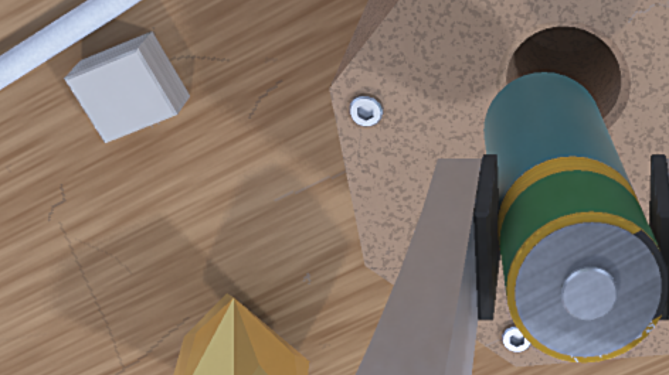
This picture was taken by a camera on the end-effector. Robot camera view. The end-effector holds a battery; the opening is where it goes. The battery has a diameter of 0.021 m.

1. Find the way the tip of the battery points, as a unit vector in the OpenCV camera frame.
[-0.11, -0.35, 0.93]
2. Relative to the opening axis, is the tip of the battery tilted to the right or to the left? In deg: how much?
6° left
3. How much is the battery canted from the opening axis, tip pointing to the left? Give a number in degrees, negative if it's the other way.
+6
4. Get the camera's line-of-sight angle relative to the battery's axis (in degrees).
18
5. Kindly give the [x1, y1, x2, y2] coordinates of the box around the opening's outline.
[506, 29, 621, 136]
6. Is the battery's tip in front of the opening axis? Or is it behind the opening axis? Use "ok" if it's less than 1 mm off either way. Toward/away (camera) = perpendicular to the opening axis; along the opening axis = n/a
ok
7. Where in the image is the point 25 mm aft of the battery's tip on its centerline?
x=555, y=175
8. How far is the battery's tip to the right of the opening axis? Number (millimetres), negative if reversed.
-3
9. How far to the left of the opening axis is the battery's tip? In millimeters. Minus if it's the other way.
+3
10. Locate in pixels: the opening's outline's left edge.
x=505, y=81
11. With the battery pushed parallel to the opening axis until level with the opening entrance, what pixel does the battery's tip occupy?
x=545, y=85
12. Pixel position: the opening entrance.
x=563, y=84
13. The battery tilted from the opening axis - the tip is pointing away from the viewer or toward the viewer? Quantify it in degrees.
7° away
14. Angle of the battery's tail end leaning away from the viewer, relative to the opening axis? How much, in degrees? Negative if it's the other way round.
-7
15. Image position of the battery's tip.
x=542, y=129
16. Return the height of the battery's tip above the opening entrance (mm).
21
